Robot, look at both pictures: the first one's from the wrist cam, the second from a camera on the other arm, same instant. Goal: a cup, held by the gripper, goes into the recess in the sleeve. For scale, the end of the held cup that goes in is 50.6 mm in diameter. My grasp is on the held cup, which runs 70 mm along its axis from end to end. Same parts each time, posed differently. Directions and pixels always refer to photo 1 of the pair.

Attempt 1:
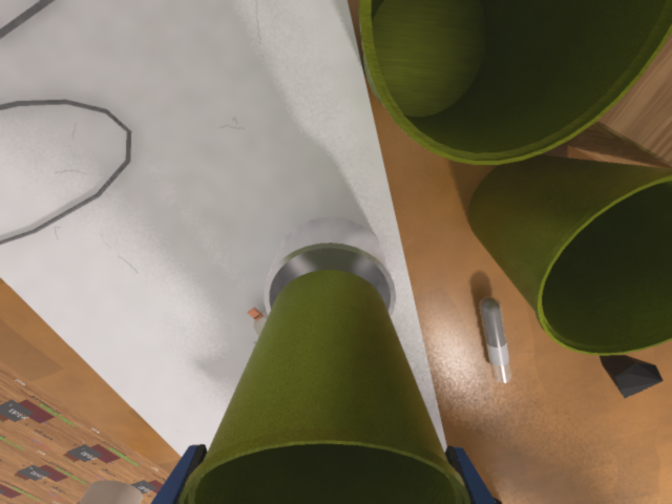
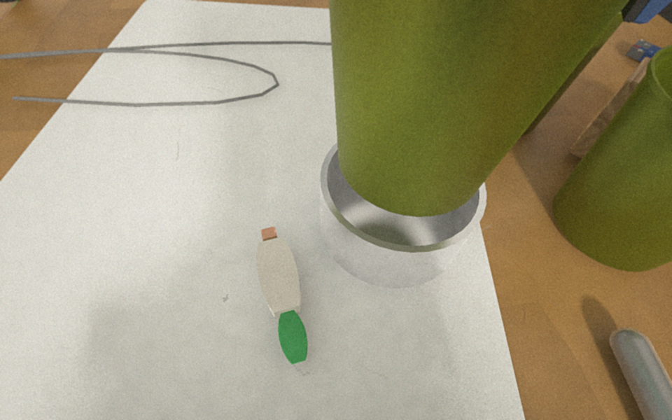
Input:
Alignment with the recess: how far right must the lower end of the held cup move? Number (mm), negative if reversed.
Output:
0
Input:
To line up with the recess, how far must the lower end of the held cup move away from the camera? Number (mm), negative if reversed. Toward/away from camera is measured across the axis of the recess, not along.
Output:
0

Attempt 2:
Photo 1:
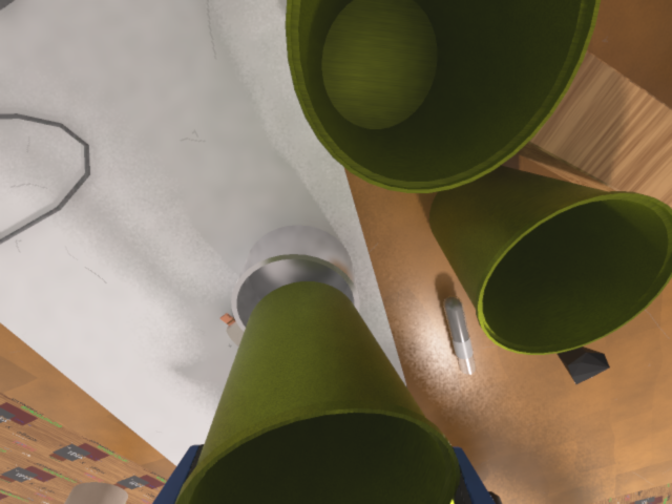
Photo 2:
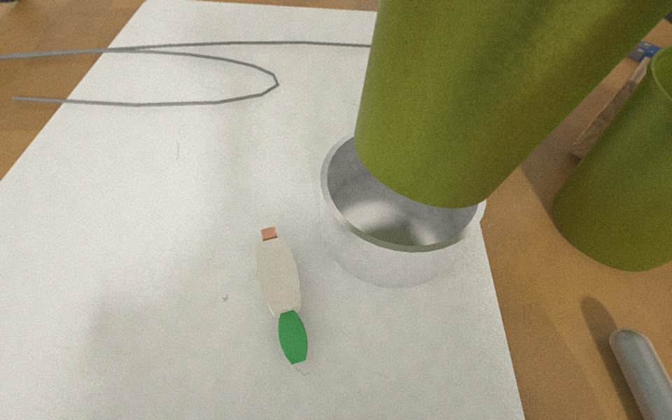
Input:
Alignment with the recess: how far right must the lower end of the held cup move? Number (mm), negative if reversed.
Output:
-5
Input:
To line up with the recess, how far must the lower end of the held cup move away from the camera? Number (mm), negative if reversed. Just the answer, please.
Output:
1

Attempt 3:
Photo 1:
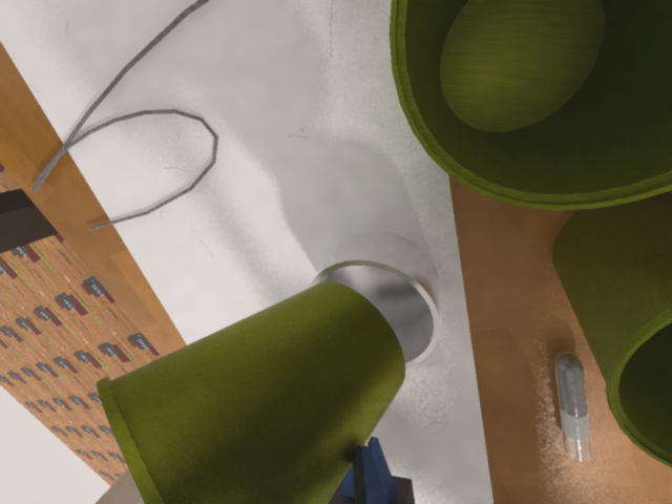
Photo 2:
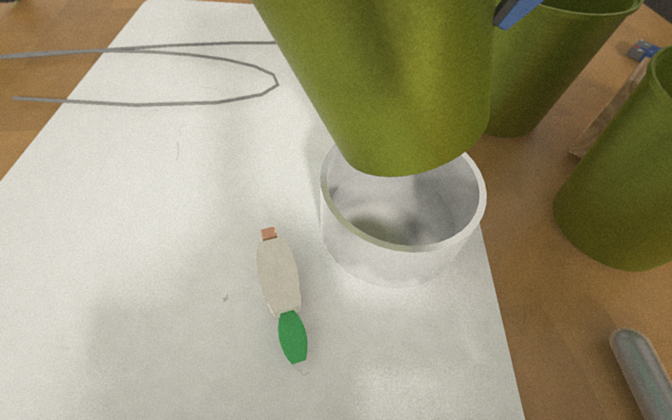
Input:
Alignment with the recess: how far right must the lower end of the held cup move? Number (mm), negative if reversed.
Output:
5
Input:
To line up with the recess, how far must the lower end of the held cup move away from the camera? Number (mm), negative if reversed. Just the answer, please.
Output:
5

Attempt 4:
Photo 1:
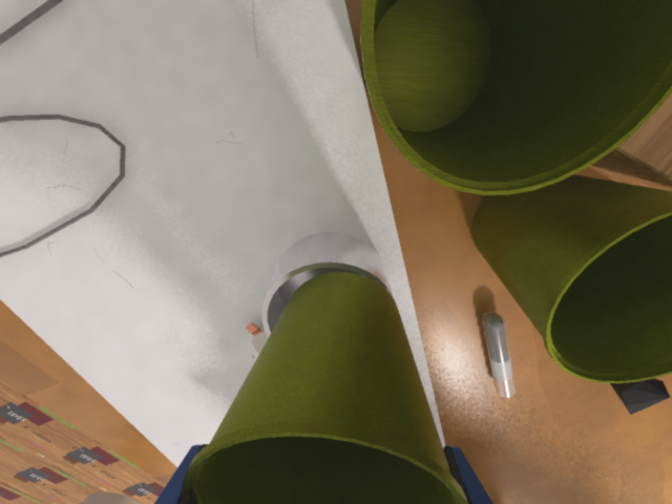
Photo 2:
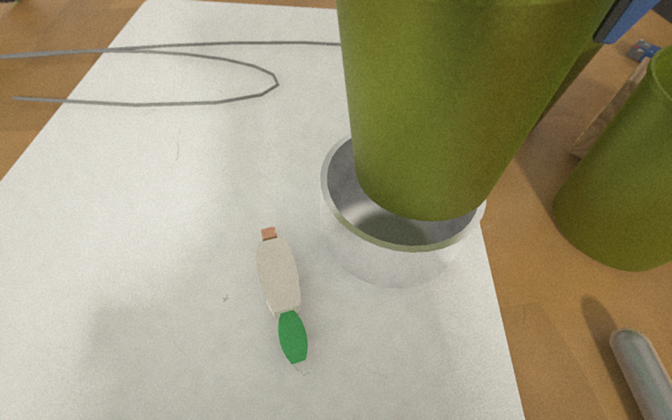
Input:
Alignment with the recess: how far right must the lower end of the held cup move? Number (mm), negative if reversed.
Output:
-6
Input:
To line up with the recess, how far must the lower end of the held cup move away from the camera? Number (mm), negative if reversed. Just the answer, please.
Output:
4

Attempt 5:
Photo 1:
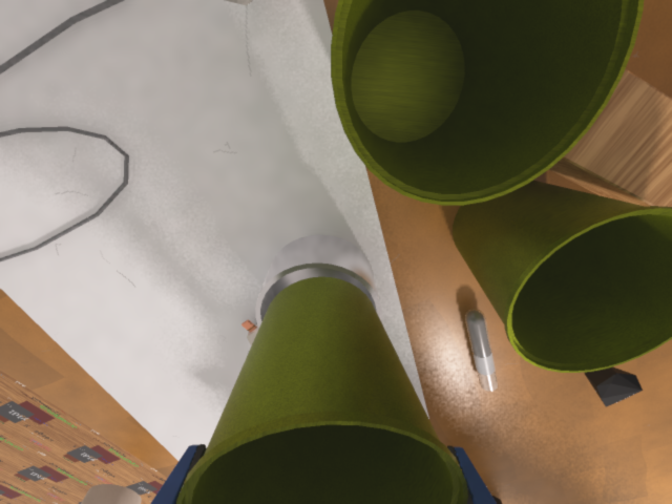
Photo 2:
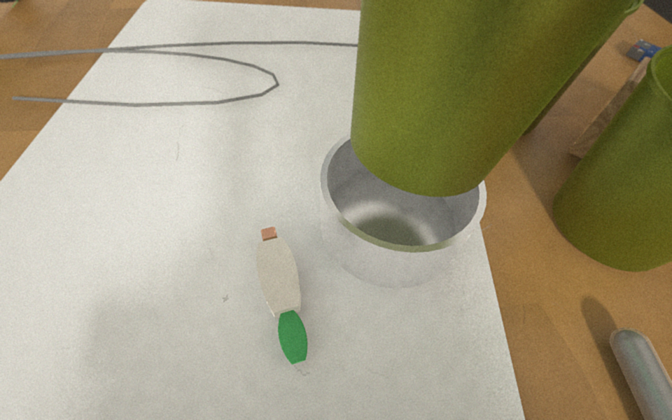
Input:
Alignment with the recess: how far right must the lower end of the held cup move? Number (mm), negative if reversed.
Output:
-2
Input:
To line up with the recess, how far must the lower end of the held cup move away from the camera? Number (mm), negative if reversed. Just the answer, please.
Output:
7
